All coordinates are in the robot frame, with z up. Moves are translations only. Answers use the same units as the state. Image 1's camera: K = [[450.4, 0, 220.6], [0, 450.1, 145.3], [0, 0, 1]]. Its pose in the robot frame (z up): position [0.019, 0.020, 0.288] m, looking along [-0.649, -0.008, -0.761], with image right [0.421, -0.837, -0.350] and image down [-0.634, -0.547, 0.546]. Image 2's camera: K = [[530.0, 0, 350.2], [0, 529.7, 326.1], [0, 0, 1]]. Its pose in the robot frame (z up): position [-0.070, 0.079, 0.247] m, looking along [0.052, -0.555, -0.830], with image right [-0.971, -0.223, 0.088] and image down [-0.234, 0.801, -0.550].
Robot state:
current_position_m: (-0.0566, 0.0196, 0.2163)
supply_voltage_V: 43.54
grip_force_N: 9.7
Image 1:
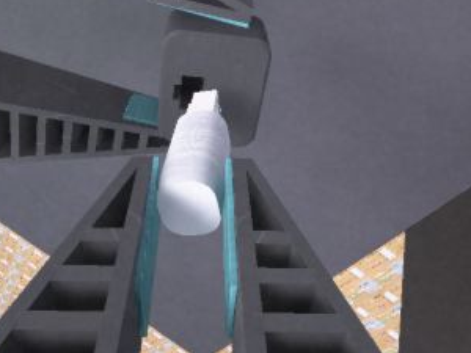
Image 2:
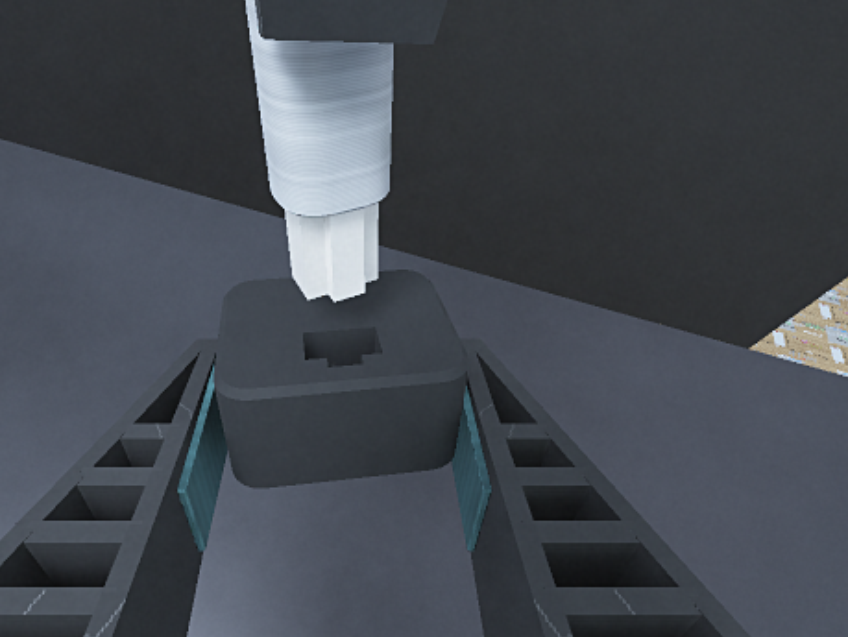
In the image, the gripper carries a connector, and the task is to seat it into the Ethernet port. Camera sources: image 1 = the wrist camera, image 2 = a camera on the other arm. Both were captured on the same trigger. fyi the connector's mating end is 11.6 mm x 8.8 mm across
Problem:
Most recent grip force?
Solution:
9.7 N
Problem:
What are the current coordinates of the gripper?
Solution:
(-0.0566, 0.0196, 0.2163)
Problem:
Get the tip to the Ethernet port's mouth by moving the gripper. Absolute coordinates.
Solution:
(-0.0600, 0.0271, 0.2105)
